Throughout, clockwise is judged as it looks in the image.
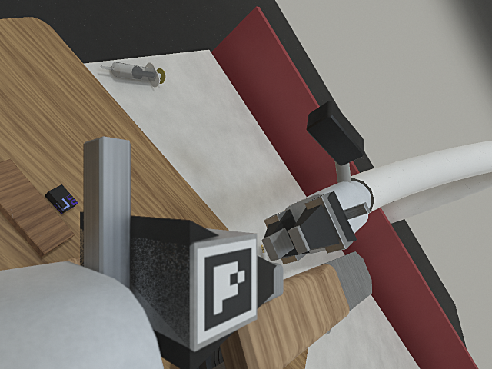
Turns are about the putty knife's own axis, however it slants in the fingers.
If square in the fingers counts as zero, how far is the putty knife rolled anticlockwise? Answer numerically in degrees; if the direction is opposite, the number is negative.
+22
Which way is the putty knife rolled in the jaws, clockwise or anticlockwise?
Anticlockwise
